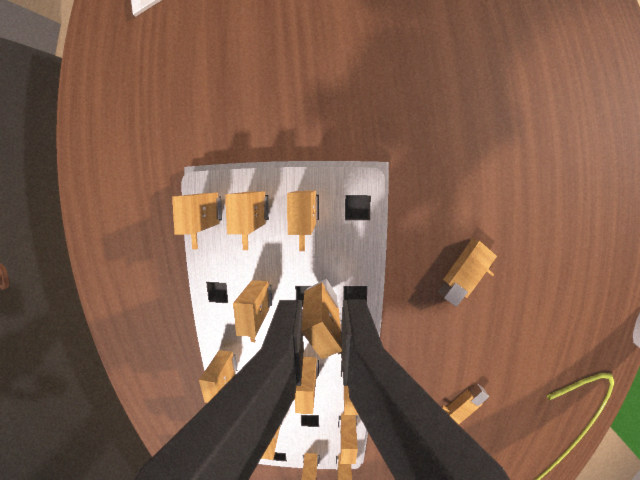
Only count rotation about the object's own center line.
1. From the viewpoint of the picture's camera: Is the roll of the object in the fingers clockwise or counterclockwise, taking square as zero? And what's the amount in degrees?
Counterclockwise, 29°
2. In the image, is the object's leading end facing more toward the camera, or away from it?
Away
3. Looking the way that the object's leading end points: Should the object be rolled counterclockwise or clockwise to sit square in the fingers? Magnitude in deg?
Clockwise, 29°
